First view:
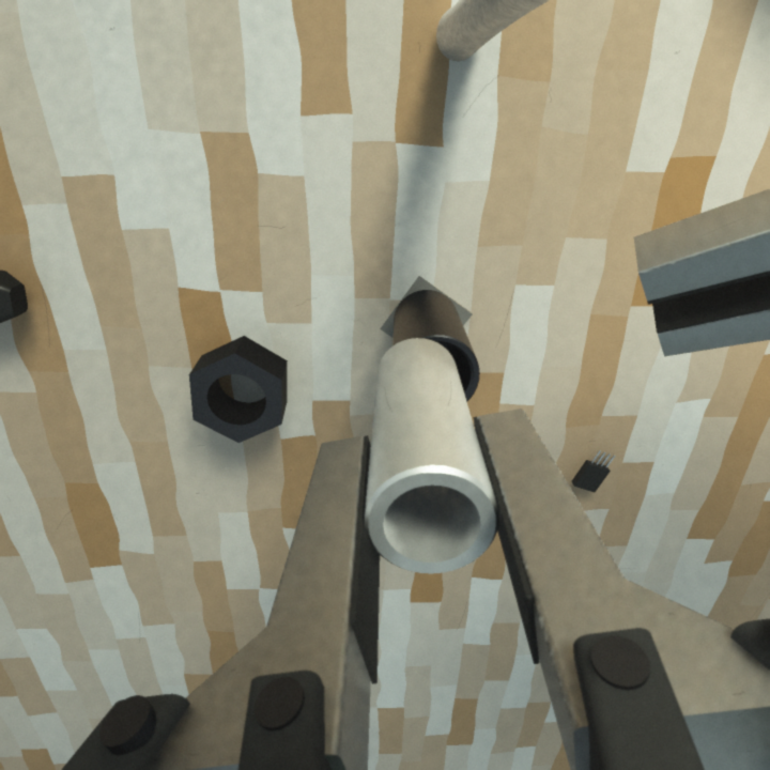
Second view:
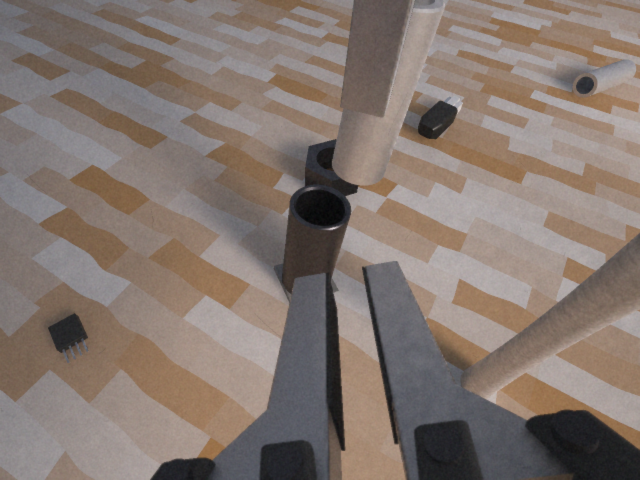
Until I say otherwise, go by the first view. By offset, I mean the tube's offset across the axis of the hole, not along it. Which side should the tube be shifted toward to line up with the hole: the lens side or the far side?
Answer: the far side
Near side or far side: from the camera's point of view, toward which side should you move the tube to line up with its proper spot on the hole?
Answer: Far side
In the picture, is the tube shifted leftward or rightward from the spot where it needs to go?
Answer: It's shifted leftward.
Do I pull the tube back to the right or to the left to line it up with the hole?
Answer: right
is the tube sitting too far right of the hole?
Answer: no
